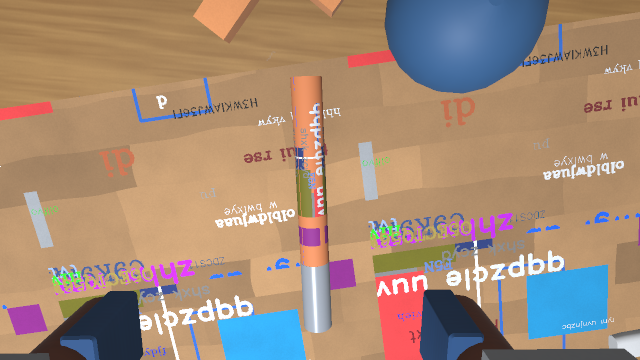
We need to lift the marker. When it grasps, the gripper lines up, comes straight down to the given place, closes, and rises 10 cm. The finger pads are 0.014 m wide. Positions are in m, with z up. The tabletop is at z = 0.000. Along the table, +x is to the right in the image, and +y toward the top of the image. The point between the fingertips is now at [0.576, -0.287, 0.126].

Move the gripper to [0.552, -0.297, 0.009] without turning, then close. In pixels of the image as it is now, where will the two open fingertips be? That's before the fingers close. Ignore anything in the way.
[194, 215] and [318, 215]

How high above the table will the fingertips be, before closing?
0.009 m

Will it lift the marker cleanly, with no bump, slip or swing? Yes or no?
No
